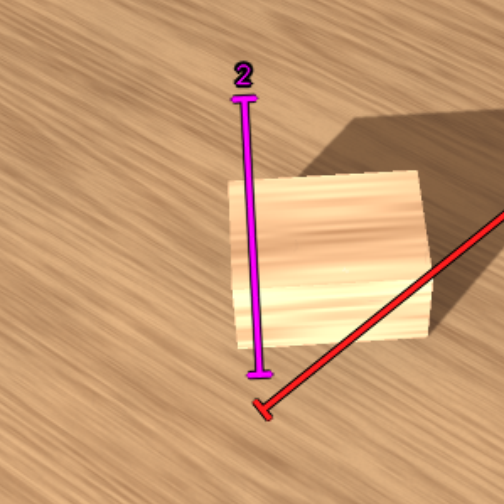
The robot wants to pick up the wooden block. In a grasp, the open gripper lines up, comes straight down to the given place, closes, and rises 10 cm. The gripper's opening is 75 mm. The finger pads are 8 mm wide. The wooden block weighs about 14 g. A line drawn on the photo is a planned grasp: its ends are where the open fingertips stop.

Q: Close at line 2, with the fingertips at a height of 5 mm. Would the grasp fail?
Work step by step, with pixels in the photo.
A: Open fingertips: (244, 98) and (259, 374)
Way in: clear.
The fingers overlap it by 17 mm from their tips.
Width at the pads: 29 mm
Once gripped, the pads press on it about 5° from head-on.
Weight: about 14 g
Center of mass: (327, 259), 16 mm horizontally from the middle of where it's gripped
The pads can hold that.
Answer: No.
